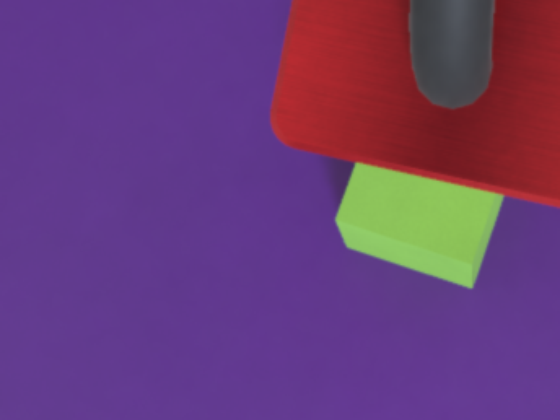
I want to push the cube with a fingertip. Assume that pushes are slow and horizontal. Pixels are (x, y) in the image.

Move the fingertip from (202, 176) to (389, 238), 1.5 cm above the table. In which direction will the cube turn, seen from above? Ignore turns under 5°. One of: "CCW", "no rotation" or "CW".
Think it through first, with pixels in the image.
In the image, it goes mostly right.
The center of mass is at (429, 191).
The push's line passes below the center of mass.
Pushing right, below the center of mass, turns it counterclockwise.
Answer: CCW
